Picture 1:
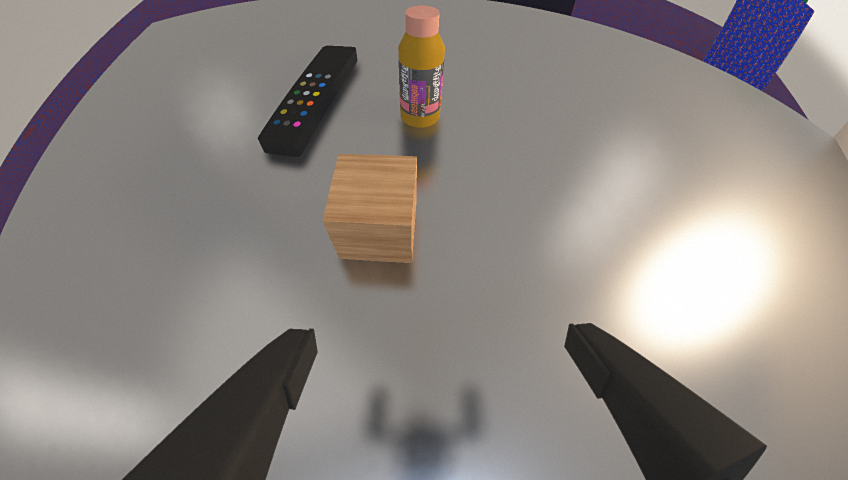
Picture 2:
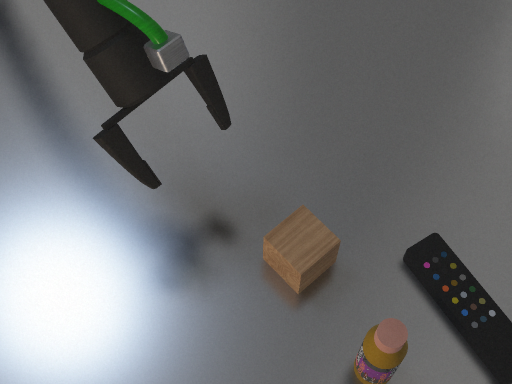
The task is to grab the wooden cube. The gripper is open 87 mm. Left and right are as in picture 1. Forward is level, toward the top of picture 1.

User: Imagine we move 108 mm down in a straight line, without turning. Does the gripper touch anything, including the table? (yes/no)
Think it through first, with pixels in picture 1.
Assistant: Path of the gripper's tip: (444, 341) to (431, 374)
Height above the table: 134 mm to 26 mm
Nothing is in the way.
Answer: no
